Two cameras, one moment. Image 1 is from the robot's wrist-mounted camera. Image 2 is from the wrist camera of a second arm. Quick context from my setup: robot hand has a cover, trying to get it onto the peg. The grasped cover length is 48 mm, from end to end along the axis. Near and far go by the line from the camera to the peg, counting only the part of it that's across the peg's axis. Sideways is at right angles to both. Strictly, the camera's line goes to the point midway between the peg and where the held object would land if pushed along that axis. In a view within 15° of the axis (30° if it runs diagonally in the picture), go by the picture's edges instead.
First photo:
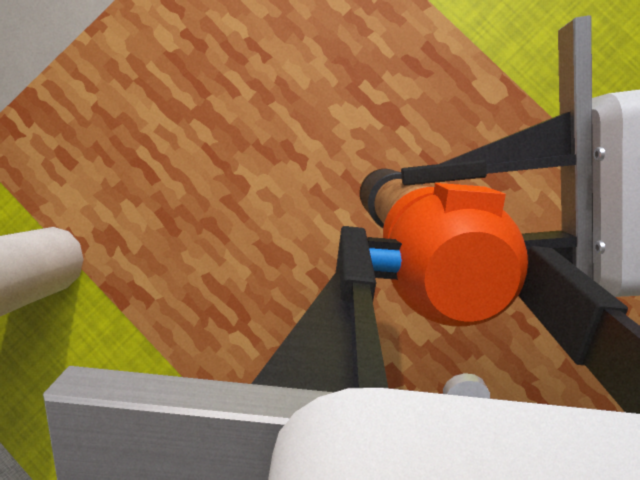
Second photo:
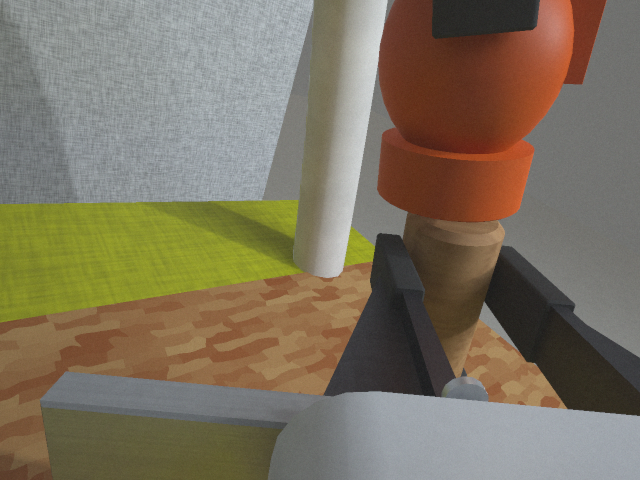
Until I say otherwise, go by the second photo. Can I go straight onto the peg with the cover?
Not yet. Swing the cover's back end 3 degrees right, pivoting on its leading end. Shift the cover 4 mm right and 2 mm away from the camera. Then slide it straight on.
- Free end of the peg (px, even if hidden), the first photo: (422, 219)
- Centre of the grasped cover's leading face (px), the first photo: (429, 232)
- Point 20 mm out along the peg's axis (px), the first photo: (436, 228)
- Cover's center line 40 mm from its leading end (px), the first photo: (462, 267)
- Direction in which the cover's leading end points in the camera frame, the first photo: [0.02, -0.23, 0.97]
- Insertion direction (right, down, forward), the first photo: [0.00, -0.18, 0.98]
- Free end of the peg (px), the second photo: (456, 215)
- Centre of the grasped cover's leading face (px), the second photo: (445, 193)
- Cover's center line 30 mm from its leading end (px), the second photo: (468, 62)
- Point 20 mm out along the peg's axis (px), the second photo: (475, 138)
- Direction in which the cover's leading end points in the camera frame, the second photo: [-0.03, 0.90, 0.44]
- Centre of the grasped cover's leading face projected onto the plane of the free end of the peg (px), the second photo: (440, 215)
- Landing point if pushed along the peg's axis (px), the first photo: (425, 229)
